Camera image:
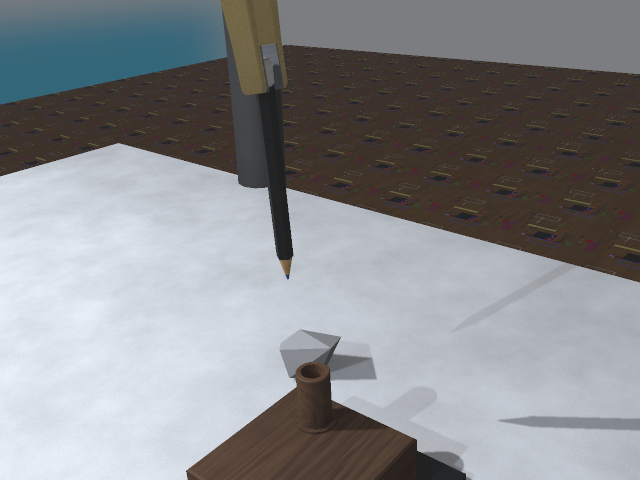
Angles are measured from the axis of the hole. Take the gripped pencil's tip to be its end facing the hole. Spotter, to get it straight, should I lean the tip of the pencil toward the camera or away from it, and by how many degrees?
Toward the camera, 9.4°
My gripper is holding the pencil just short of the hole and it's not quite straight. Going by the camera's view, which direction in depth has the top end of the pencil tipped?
Toward the camera
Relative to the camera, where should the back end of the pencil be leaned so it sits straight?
Away from the camera
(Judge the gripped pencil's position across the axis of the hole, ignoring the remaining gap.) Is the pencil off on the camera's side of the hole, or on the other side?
the other side
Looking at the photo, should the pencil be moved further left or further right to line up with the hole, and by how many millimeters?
Further right, 7.7 mm
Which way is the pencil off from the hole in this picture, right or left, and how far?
Left, 7.7 mm
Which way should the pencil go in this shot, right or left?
It should go right.
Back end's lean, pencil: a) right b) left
b
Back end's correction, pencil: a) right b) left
a
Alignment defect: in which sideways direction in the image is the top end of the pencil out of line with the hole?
Left
